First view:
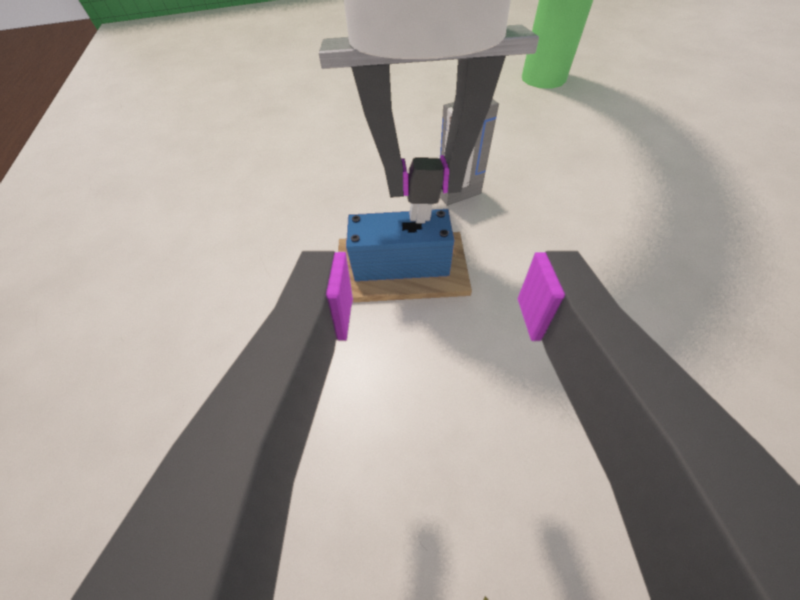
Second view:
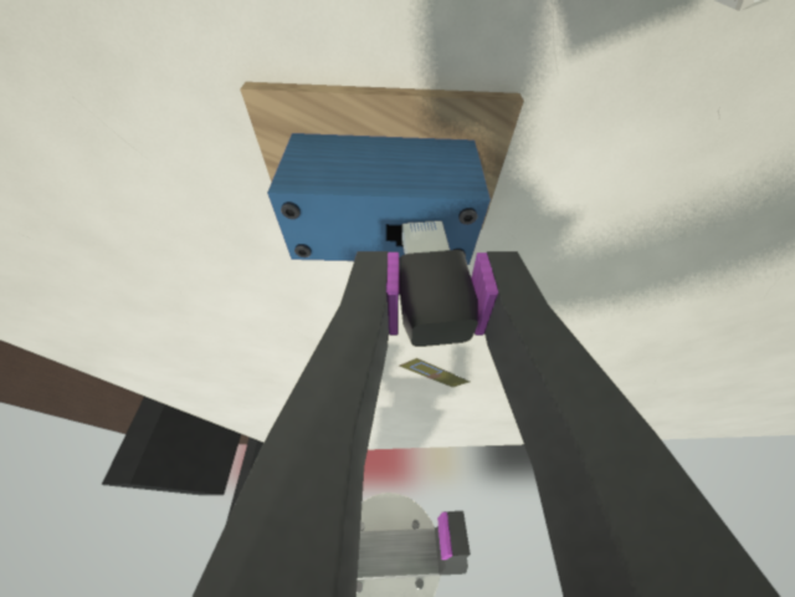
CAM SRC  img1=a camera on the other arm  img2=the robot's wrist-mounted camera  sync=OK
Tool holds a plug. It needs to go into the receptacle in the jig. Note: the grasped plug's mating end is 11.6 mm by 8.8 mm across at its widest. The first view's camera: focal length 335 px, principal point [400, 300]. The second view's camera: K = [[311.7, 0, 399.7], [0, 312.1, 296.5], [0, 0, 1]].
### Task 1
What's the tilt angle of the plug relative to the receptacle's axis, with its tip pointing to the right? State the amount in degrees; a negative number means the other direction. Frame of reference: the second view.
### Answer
-6.3
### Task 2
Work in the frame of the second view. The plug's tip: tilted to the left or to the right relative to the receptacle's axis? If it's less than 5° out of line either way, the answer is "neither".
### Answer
left
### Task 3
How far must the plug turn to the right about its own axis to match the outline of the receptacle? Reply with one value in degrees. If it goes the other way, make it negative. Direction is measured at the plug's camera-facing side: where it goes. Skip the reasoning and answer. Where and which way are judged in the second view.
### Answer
+2.1
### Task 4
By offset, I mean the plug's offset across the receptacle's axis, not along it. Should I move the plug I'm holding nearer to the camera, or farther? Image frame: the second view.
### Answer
I should move it farther.
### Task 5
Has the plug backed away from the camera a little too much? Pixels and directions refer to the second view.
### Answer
No
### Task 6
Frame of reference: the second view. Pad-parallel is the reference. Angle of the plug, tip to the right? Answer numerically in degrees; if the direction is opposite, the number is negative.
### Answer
-6.0
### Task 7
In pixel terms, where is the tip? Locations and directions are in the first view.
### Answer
[419, 217]
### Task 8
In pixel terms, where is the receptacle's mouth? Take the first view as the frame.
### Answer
[411, 225]
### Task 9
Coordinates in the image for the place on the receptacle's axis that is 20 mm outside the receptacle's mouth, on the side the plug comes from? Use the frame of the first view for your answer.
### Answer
[411, 199]
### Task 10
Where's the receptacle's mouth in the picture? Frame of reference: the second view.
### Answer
[404, 233]
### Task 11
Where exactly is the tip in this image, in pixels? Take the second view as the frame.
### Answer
[421, 230]
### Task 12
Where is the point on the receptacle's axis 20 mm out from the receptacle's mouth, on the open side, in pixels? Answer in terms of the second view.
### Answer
[405, 282]
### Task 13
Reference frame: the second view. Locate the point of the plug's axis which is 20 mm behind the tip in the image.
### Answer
[432, 281]
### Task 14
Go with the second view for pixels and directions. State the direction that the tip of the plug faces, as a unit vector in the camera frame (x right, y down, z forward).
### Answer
[-0.11, -0.81, 0.58]
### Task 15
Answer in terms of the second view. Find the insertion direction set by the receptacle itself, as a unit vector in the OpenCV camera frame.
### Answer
[0.00, -0.81, 0.59]
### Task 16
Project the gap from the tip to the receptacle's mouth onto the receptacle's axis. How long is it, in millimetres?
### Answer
3.0 mm
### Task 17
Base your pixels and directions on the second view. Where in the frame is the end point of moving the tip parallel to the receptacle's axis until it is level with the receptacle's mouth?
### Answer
[421, 223]
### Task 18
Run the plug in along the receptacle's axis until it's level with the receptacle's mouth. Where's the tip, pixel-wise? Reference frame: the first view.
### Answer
[419, 220]
